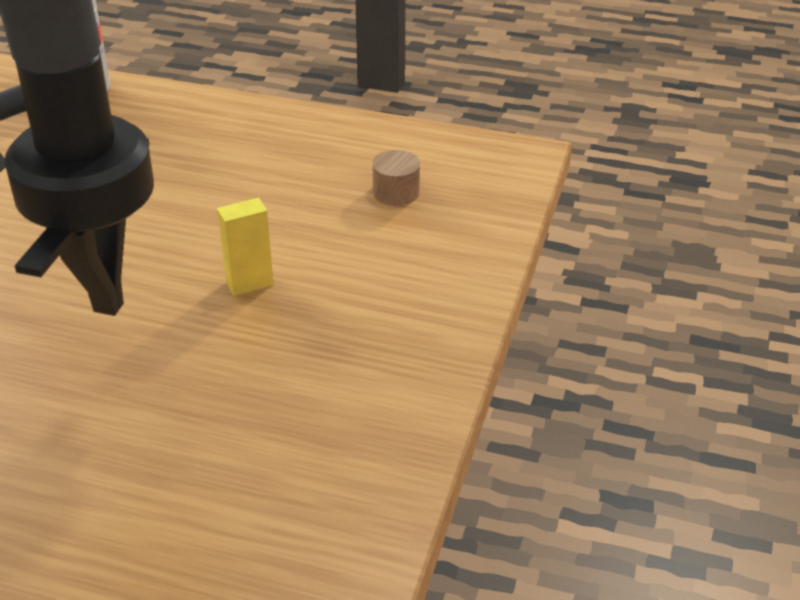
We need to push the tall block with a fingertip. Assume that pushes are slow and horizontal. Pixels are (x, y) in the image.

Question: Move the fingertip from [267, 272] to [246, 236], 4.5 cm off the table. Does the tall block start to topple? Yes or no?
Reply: Yes
